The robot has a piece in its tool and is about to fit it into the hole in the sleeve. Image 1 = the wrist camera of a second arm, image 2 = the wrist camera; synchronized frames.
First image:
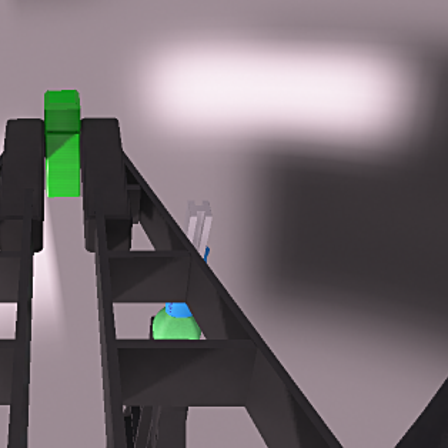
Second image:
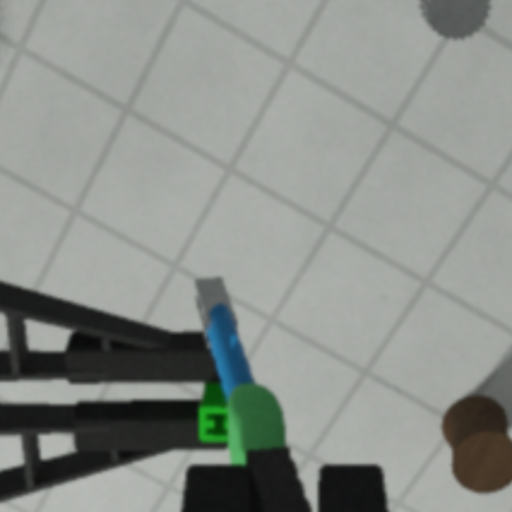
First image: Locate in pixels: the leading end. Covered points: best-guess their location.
x=199, y=208

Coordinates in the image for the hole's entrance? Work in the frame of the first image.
x=63, y=186

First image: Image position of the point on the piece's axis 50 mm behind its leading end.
x=177, y=323

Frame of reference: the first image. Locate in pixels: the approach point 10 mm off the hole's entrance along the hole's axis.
x=63, y=220

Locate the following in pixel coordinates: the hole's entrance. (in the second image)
x=219, y=424

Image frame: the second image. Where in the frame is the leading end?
x=208, y=289

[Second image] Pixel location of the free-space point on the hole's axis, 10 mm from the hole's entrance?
x=215, y=450

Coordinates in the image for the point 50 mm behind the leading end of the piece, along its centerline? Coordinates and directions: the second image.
x=253, y=428

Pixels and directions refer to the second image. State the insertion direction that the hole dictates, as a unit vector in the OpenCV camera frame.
[0.06, -0.51, 0.86]

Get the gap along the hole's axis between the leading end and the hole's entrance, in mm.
6 mm

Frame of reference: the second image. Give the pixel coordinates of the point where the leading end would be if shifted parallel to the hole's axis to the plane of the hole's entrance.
x=210, y=277

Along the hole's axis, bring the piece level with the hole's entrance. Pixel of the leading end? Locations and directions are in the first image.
x=202, y=188

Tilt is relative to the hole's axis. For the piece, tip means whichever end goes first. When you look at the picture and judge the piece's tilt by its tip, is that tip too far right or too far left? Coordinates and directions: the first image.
The tip is too far right.

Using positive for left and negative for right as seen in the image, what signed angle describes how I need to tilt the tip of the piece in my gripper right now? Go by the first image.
2°

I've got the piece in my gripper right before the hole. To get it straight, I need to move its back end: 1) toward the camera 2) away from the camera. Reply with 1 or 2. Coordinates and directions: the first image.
1

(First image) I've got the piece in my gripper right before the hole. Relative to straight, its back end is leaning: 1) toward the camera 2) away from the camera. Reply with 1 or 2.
2

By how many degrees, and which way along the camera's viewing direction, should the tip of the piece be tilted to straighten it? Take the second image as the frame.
2° toward the camera

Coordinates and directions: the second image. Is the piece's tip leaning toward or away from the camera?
It's leaning away from the camera.

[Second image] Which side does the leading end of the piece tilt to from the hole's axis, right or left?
left

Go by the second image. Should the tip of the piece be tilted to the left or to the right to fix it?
The tip should be tilted to the right.
